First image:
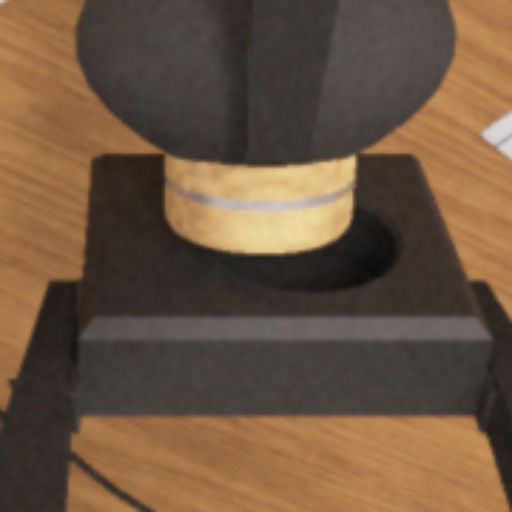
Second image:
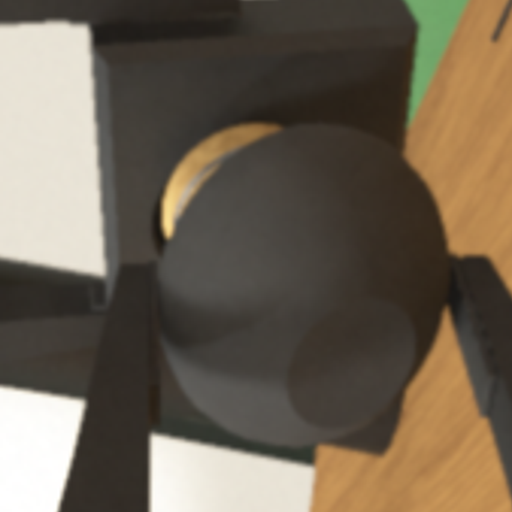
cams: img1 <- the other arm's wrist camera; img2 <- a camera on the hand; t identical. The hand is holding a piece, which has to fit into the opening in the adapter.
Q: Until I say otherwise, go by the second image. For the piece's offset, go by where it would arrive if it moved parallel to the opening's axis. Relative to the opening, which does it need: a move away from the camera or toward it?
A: away

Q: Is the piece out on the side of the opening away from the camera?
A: No

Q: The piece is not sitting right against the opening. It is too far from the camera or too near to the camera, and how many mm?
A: Too near to the camera, by 8 mm.

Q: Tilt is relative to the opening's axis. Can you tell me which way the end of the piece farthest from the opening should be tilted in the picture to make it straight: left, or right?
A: Left

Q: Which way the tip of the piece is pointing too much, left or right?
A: It points too much to the left.

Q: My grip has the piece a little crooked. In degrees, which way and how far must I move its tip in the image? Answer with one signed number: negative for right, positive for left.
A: -11°
